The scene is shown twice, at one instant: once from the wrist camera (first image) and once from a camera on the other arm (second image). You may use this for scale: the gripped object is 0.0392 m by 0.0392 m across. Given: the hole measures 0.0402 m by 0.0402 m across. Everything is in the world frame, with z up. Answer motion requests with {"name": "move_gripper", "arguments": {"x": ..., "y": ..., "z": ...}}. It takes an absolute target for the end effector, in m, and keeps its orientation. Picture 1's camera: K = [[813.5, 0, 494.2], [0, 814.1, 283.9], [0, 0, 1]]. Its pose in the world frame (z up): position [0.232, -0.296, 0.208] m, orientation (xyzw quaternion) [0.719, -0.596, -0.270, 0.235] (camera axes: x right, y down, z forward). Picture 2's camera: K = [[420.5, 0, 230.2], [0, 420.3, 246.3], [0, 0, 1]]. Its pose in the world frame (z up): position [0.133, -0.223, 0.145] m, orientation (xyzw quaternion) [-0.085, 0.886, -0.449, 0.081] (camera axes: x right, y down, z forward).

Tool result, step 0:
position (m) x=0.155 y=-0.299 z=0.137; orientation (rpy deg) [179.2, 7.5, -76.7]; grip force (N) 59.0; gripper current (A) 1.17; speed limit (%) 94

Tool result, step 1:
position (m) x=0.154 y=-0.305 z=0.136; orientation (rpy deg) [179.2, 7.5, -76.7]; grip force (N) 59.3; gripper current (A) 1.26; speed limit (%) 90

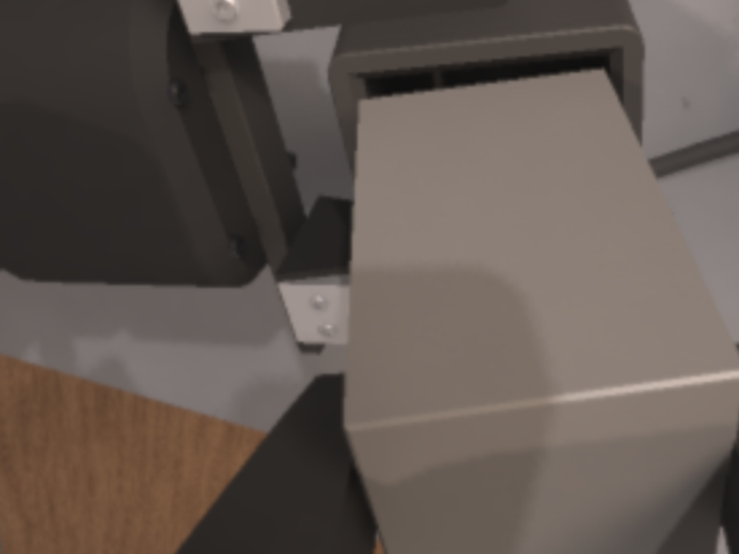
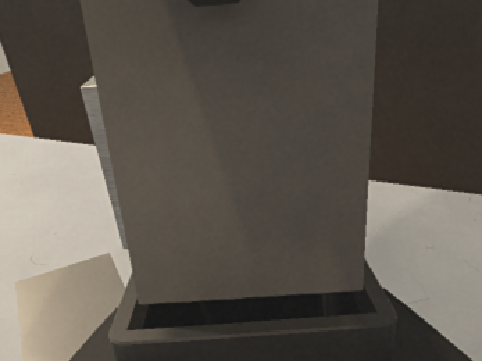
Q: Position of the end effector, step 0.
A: x=0.155 y=-0.299 z=0.137

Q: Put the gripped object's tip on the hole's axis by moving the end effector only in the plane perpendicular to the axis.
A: {"name": "move_gripper", "arguments": {"x": 0.155, "y": -0.306, "z": 0.136}}

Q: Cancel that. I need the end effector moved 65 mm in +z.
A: {"name": "move_gripper", "arguments": {"x": 0.154, "y": -0.305, "z": 0.201}}
